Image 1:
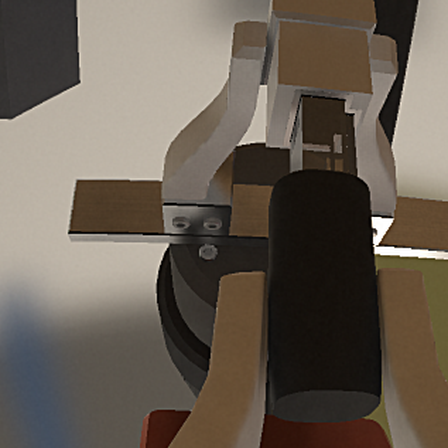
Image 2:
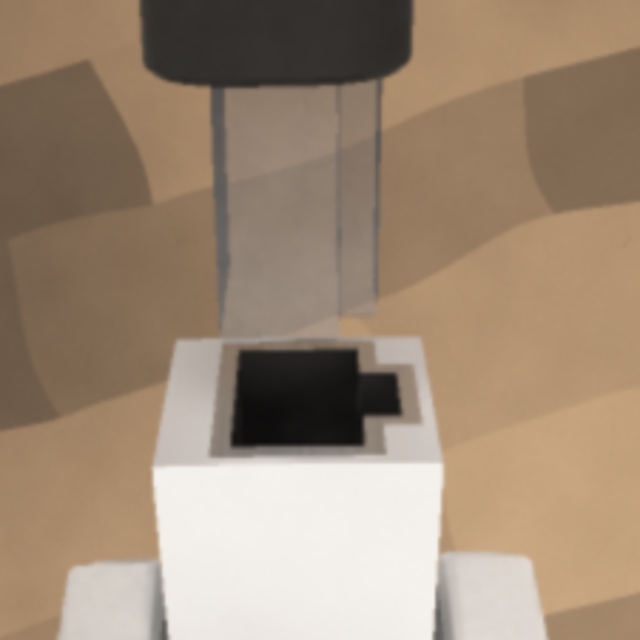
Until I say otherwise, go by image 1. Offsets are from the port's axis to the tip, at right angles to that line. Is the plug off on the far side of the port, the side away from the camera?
No

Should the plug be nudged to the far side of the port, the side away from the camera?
Yes
